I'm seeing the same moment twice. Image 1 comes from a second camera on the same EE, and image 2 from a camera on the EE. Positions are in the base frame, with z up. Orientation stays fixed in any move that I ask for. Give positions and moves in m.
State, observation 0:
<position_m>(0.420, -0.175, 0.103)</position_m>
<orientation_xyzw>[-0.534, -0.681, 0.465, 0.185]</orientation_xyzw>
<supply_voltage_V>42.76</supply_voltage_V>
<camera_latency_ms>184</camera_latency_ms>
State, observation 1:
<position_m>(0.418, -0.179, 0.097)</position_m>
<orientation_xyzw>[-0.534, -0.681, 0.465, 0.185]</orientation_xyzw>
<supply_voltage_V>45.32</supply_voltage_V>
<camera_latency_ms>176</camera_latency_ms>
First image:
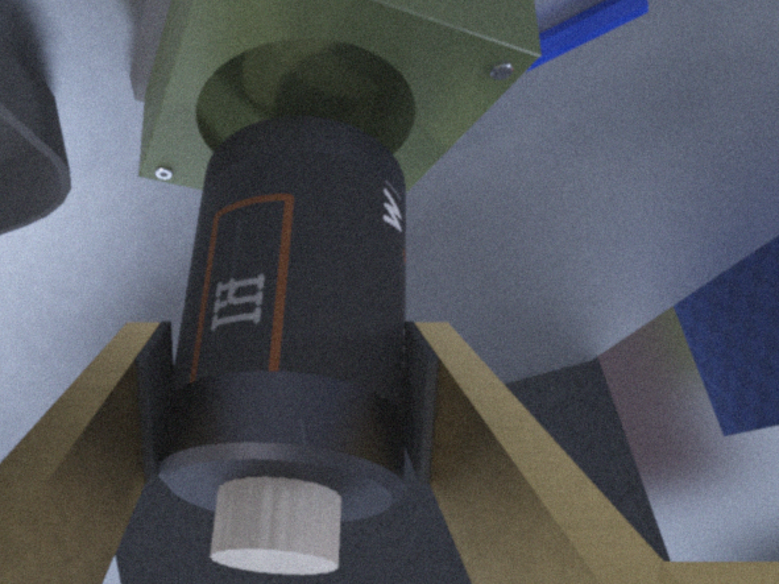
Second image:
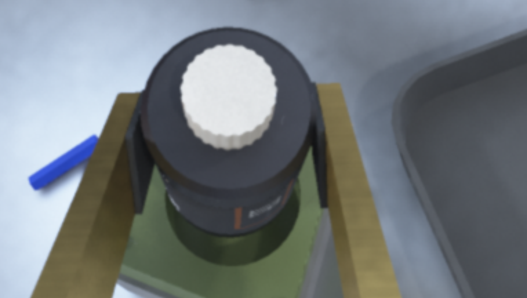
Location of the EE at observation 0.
(0.420, -0.175, 0.103)
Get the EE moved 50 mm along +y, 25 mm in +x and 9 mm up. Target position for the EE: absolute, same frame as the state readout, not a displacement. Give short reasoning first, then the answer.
Now at (0.418, -0.179, 0.097)
Move by (0.025, 0.050, 0.009)
x: 0.418 + 0.025 = 0.443
y: -0.179 + 0.050 = -0.129
z: 0.097 + 0.009 = 0.106
Answer: (0.443, -0.129, 0.106)
